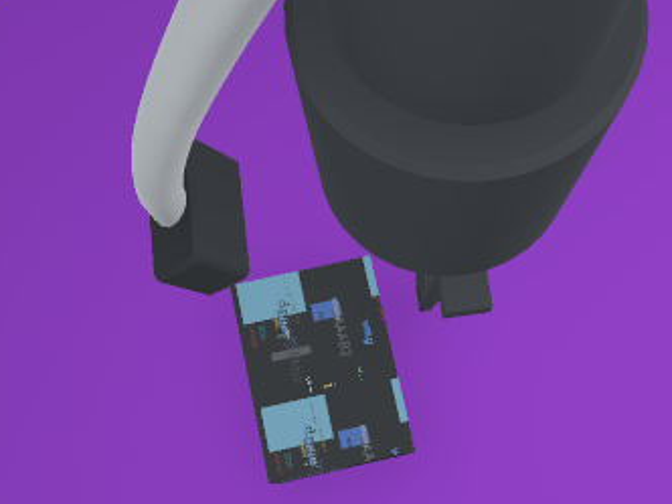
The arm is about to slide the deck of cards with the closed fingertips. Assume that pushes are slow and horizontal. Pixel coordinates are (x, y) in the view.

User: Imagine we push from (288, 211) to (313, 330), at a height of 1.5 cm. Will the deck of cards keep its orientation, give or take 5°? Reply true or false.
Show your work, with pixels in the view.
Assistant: In the view, it goes mostly down.
The center of mass is at (323, 370).
The push's line passes through the center of mass.
Pushing down, through the center of mass, slides it with almost no turn.
Answer: true
